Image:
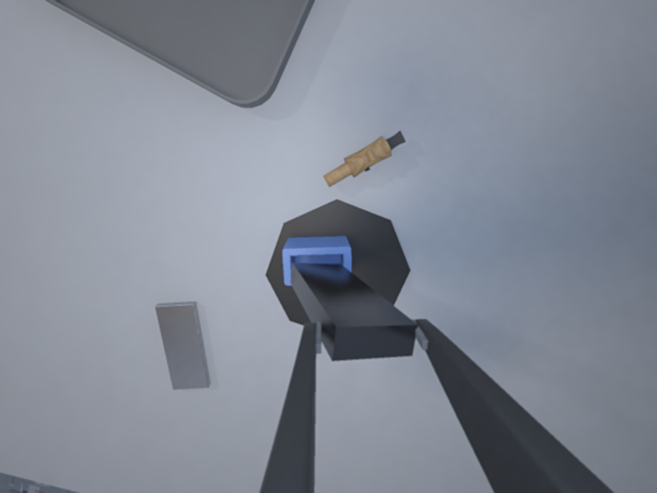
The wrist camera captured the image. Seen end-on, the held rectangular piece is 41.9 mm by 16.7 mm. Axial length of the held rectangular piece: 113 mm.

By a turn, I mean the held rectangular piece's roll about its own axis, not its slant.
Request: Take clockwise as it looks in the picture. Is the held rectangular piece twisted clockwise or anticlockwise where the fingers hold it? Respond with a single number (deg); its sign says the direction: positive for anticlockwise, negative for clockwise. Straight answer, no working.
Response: -8.1
